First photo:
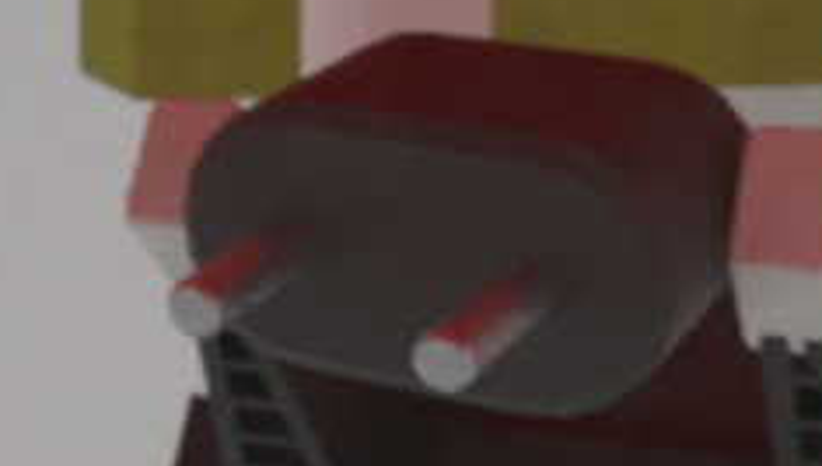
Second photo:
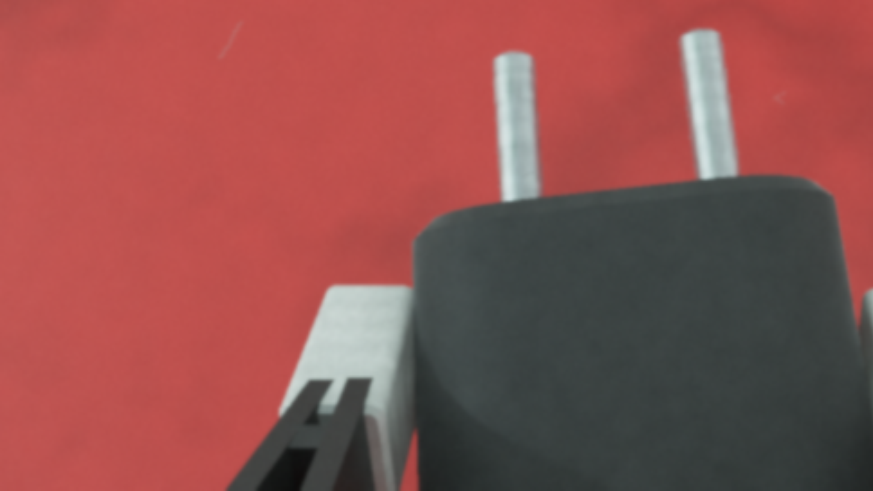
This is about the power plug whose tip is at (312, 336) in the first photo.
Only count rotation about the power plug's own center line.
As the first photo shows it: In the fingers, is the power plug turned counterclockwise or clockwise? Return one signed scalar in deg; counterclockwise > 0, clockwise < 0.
-4
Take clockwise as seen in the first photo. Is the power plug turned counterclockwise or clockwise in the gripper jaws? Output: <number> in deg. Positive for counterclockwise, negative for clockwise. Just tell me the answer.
-4
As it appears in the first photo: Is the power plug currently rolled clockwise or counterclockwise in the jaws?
clockwise
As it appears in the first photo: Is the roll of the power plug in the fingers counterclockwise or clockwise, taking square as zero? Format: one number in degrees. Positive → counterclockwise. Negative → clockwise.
-4
